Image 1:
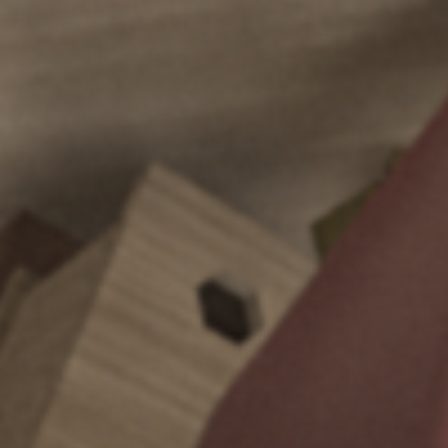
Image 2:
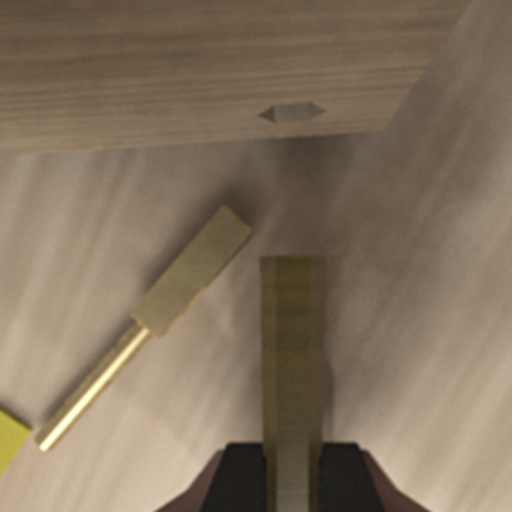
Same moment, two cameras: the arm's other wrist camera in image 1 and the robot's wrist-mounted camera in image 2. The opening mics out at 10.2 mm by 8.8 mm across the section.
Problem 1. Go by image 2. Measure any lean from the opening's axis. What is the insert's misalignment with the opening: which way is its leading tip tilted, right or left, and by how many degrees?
Right, 4 degrees
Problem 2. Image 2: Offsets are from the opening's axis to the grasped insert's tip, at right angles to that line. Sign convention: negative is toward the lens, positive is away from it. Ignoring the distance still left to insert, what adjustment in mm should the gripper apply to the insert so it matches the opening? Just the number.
1.4
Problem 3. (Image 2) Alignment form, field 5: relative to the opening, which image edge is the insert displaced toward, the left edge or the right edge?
Left edge
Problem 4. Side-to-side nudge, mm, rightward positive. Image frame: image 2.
1.2 mm
